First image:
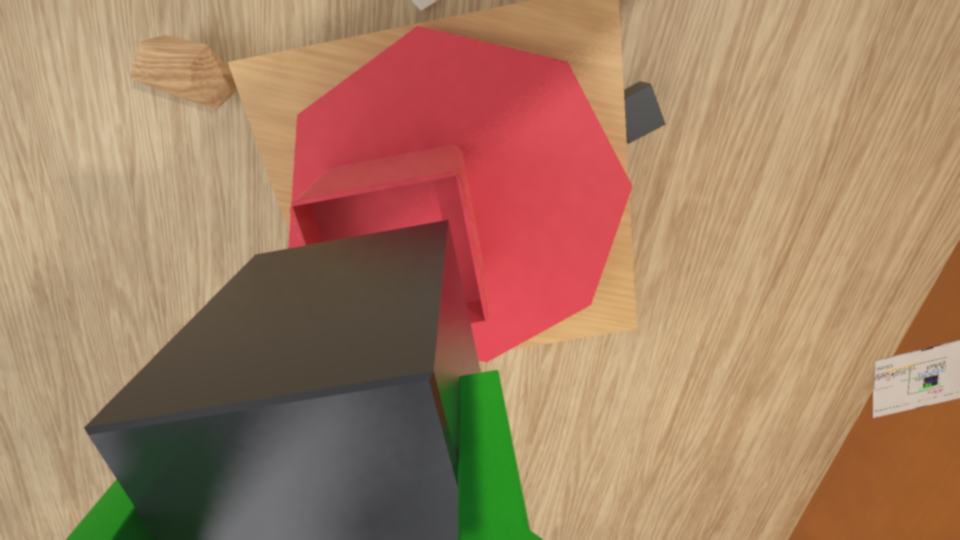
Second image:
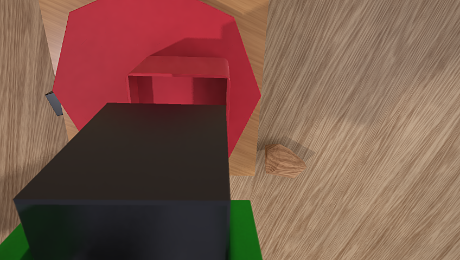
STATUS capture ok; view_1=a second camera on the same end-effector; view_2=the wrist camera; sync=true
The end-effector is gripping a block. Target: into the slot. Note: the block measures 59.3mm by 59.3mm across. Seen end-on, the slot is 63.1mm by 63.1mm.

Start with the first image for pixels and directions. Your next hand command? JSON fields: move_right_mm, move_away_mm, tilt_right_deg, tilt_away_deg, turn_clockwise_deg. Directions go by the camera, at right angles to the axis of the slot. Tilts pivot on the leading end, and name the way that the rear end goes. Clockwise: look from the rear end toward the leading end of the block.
{"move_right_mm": 0.3, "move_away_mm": -0.1, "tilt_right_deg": 0, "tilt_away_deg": 0, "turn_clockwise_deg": 0}

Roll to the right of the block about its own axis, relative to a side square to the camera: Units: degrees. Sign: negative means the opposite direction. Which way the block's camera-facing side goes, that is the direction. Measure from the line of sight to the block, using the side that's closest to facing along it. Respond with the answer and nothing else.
-30
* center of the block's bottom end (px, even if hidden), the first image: [377, 320]
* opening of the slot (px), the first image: [394, 266]
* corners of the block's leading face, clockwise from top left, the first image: [260, 255], [446, 222], [479, 378], [318, 404]
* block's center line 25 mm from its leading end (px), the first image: [363, 365]
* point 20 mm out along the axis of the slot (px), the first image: [387, 288]
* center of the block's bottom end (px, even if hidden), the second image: [170, 153]
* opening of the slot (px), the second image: [179, 122]
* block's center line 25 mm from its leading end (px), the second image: [162, 180]
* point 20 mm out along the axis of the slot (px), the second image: [175, 135]
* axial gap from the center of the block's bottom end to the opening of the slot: 43.6 mm
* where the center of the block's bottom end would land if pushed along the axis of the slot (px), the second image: [180, 122]
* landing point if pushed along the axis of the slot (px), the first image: [393, 266]
